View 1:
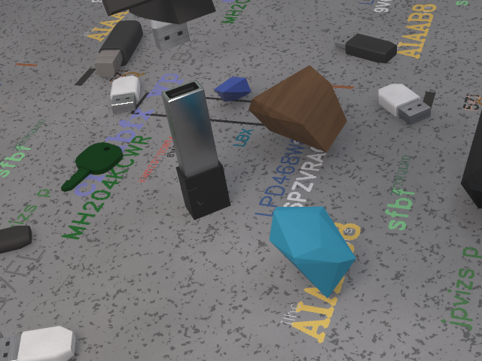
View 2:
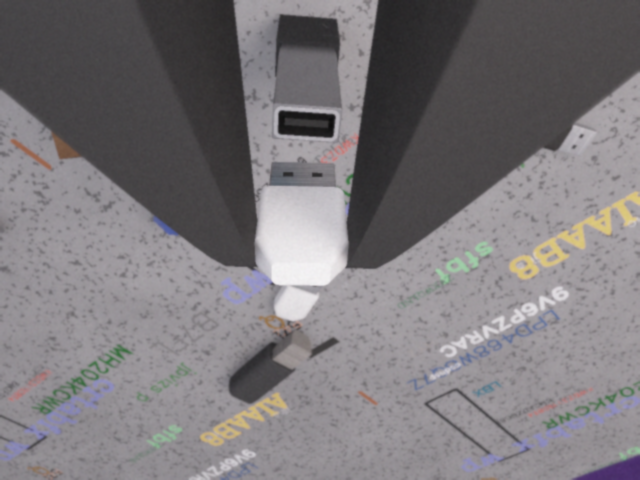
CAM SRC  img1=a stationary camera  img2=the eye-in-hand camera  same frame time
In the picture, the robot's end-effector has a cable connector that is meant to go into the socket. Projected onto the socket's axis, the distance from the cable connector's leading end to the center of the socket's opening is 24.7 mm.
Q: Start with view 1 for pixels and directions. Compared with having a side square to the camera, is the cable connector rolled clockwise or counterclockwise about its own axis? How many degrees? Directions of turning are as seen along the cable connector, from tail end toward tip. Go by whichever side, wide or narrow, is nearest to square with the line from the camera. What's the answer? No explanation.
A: Counterclockwise, 17°
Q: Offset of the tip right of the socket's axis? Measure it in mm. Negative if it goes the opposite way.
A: 0.6
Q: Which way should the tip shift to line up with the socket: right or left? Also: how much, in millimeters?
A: Left, 0.6 mm
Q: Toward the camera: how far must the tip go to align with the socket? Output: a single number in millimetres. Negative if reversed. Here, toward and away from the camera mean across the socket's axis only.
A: 0.6
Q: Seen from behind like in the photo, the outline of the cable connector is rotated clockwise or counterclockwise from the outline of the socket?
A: counterclockwise
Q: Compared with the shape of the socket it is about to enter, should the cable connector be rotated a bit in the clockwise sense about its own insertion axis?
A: Yes
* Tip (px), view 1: (173, 43)
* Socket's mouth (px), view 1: (182, 90)
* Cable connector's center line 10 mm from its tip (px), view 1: (168, 24)
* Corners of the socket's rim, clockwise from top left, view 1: (164, 92), (194, 81), (199, 88), (169, 99)
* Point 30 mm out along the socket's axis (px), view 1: (169, 34)
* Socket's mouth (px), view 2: (306, 124)
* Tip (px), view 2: (302, 173)
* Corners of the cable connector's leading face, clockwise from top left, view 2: (271, 161), (334, 162), (333, 186), (271, 184)
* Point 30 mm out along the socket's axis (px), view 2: (306, 184)
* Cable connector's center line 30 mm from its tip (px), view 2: (301, 256)
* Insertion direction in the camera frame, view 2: [-0.01, -0.62, 0.78]
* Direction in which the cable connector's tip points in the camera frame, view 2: [-0.01, -0.62, 0.78]
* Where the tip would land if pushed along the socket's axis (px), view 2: (303, 125)
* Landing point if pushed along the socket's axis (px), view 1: (183, 89)
